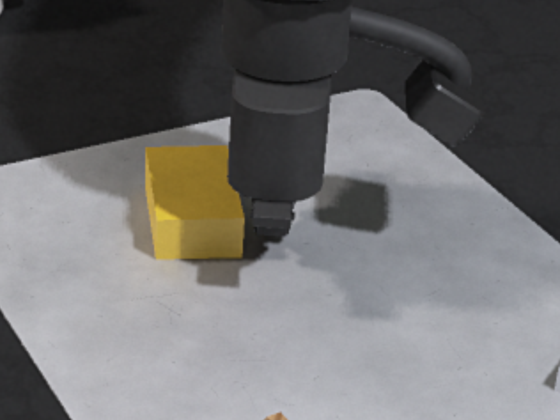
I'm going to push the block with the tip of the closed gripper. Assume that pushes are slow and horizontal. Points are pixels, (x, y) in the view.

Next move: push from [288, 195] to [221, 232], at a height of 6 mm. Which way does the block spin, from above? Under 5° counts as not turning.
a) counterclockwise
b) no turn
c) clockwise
c
